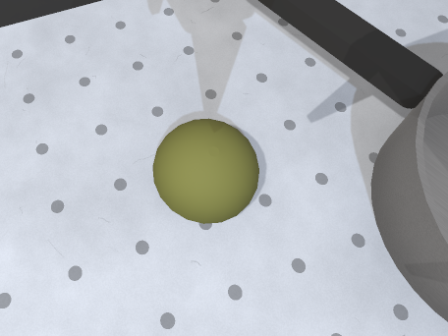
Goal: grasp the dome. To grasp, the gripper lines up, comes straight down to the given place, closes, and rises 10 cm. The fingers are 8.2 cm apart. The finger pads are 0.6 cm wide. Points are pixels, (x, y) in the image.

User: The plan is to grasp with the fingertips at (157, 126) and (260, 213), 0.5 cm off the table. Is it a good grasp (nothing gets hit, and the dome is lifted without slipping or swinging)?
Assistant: Yes.
